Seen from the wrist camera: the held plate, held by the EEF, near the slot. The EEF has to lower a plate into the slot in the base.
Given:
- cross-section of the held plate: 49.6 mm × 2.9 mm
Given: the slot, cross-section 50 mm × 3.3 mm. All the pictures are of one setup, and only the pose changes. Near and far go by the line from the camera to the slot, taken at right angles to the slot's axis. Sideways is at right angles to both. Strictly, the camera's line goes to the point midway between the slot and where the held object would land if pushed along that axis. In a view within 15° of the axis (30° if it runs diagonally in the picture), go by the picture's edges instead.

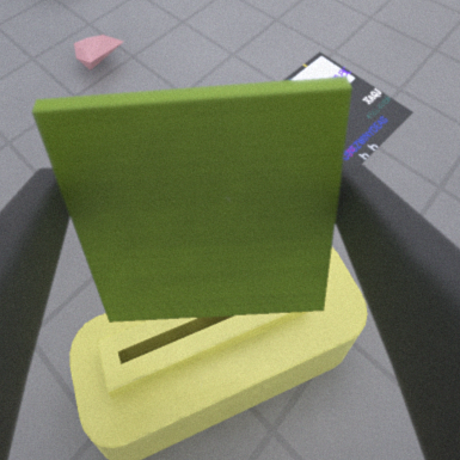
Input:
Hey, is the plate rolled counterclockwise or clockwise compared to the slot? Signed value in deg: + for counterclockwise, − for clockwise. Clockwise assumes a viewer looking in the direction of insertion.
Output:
-20

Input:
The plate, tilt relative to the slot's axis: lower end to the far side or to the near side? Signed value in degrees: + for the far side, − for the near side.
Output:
-8

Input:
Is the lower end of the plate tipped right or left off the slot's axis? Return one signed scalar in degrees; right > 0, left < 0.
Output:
4

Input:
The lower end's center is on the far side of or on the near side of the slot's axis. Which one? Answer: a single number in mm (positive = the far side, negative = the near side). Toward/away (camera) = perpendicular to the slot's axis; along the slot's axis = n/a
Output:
-6.1

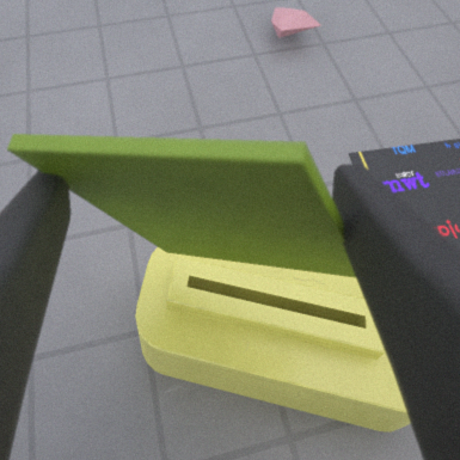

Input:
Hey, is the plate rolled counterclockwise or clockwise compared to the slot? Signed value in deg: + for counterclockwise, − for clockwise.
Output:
-1

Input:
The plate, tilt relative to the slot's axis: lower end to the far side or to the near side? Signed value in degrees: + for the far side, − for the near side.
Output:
16

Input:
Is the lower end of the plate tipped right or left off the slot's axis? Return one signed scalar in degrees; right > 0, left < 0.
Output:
17

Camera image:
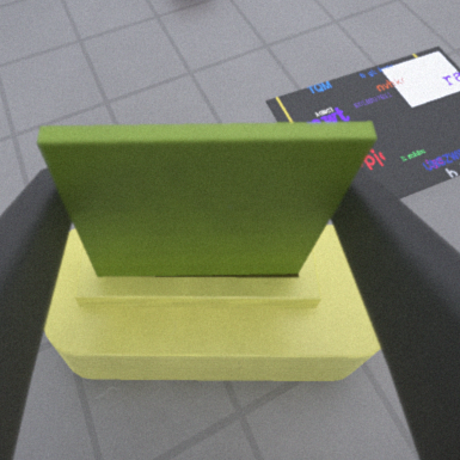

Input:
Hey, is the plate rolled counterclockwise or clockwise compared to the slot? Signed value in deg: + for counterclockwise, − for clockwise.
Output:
1

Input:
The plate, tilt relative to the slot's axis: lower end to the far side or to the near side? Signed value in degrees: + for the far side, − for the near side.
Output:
3

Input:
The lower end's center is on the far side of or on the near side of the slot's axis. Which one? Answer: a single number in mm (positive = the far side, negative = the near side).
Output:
0.1

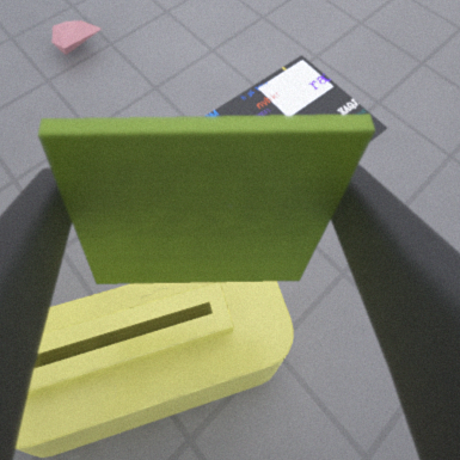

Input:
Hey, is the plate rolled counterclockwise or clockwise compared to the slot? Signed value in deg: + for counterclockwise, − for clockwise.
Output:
-15

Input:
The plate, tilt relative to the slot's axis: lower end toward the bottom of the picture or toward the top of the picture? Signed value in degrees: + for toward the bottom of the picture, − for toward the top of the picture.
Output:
0

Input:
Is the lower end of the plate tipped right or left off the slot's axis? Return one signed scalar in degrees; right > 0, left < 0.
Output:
0

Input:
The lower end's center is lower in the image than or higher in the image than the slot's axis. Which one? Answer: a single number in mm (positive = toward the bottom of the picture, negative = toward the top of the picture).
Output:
-6.0

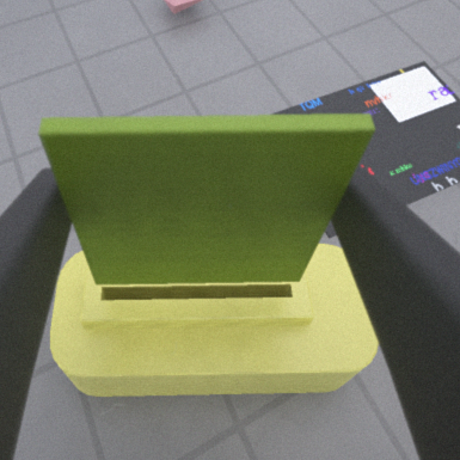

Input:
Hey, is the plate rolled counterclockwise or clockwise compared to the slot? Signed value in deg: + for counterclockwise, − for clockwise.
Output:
0

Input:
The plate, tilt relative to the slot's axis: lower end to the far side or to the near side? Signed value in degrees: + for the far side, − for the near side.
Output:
0

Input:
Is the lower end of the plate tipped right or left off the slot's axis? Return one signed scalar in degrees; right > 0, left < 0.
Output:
0

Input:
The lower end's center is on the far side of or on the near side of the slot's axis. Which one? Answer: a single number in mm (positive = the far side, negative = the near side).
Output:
0.0

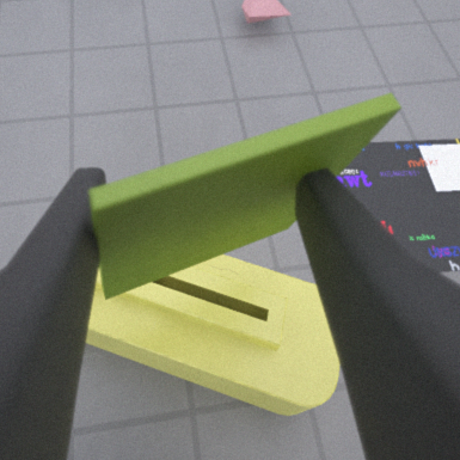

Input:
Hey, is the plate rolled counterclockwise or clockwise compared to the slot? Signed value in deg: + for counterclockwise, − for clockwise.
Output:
38

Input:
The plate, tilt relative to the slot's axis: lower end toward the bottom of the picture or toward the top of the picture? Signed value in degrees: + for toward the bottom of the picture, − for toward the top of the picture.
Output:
-4

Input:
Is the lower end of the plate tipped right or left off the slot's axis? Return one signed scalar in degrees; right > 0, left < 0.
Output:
-3

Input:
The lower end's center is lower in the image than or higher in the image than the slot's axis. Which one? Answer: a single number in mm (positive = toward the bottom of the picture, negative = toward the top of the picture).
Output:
-0.3
